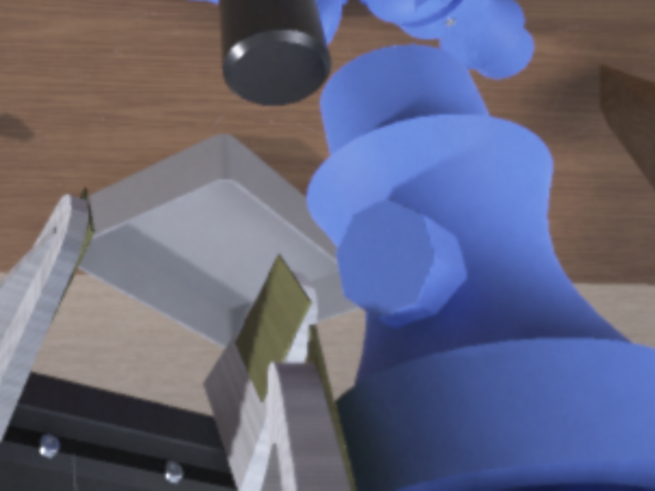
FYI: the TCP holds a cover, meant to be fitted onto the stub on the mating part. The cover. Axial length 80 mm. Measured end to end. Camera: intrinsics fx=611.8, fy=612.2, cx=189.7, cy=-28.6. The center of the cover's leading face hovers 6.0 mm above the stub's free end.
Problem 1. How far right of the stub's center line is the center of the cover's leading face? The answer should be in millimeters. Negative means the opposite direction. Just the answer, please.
21

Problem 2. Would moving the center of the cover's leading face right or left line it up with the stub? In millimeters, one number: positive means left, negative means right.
21

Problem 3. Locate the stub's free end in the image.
(277, 75)

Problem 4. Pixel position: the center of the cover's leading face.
(394, 96)

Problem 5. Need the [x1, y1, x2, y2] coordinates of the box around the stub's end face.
[230, 41, 325, 106]

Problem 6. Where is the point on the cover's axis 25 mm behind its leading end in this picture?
(435, 218)

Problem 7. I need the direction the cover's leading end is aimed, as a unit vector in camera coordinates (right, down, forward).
[0.00, -0.61, 0.79]

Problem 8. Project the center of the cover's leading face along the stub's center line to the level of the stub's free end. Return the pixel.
(386, 73)

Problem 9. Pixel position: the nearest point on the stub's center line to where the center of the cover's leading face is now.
(281, 98)
